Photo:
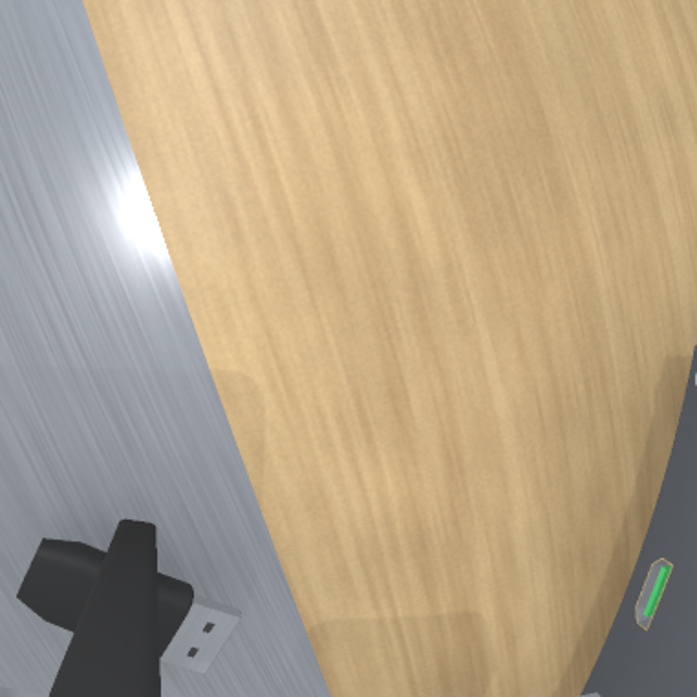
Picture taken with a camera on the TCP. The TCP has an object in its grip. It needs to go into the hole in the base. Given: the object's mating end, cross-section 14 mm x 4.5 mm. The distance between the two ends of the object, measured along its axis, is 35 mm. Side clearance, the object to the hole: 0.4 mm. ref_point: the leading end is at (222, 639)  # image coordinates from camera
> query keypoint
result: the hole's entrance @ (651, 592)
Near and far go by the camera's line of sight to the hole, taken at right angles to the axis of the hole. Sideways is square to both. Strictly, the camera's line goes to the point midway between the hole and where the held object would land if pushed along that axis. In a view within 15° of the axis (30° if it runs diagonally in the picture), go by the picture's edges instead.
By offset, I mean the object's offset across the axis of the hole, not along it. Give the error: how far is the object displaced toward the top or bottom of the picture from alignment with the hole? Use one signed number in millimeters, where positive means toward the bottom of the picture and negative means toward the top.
+3.1 mm
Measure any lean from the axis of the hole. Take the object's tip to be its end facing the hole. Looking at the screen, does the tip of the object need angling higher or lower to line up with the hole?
Higher
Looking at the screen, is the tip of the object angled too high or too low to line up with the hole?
Too low
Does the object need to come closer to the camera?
Yes.
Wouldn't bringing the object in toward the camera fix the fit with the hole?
Yes
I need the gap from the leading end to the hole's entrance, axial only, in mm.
84.4 mm
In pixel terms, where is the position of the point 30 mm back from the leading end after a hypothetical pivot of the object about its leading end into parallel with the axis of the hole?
(47, 618)
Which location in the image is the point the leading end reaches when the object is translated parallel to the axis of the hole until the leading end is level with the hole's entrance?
(615, 614)
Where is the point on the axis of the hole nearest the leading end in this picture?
(236, 622)
